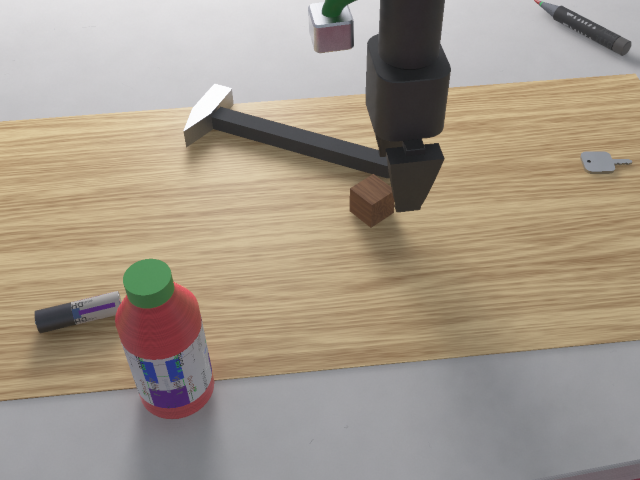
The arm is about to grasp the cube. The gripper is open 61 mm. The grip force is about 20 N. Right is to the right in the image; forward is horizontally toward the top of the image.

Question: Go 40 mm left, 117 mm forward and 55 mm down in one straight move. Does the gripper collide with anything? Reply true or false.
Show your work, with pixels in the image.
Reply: Path of the gripper's tip: (398, 179) to (348, 141)
Height above the table: 42 mm to -12 mm
After 36 mm, a finger hits the cube at (380, 193).
Answer: true
